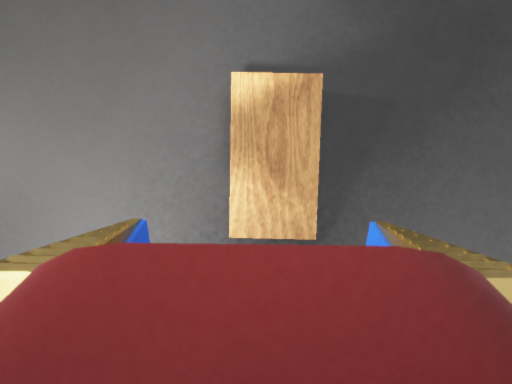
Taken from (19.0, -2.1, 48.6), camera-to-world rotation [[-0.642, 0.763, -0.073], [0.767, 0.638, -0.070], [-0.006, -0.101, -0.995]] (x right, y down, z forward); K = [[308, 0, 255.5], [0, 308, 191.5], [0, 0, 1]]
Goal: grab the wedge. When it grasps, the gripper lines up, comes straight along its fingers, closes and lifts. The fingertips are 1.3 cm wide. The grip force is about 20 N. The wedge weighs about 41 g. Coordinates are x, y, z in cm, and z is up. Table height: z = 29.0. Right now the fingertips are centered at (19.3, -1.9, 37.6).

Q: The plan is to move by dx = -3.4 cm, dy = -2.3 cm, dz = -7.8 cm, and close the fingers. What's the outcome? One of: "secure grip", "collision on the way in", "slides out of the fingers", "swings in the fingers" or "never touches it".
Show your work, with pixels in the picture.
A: Open fingertips: (201, 163) and (326, 165)
Their height above the table: 0.8 cm
Way in: clear.
The fingers overlap it by 0.6 cm from their tips.
Width at the pads: 5.4 cm
Once gripped, the pads press on it head-on.
Weight: about 41 g
Center of mass: (274, 139)
The pads can hold that.
Answer: secure grip
